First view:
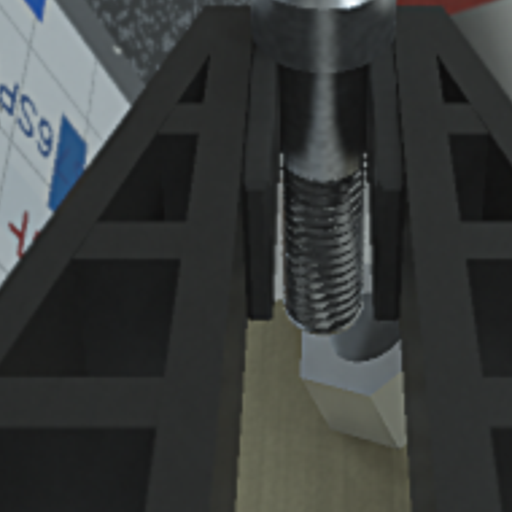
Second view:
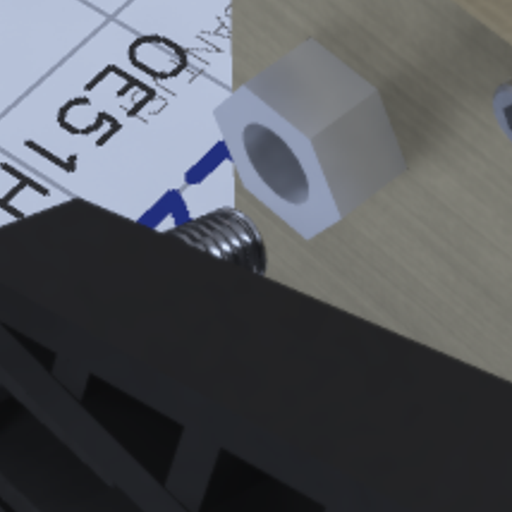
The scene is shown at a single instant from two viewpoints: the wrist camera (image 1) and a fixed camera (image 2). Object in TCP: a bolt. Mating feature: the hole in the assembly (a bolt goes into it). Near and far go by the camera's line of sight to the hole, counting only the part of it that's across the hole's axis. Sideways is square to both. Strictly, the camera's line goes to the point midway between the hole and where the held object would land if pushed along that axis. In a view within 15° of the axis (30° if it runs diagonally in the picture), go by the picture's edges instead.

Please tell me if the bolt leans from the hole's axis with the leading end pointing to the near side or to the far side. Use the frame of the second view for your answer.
Far side

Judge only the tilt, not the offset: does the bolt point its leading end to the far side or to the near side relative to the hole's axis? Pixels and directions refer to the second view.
Far side

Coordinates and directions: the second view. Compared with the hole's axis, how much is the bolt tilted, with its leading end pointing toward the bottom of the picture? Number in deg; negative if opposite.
10
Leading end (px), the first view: (323, 305)
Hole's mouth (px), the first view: (368, 325)
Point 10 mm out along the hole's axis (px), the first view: (333, 260)
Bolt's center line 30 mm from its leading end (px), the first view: (323, 61)
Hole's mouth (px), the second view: (275, 164)
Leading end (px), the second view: (237, 247)
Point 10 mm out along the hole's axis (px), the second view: (194, 224)
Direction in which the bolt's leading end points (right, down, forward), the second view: [0.63, -0.28, 0.73]
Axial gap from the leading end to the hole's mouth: 8.1 mm
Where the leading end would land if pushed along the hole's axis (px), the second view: (302, 198)
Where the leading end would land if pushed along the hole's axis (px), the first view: (352, 358)
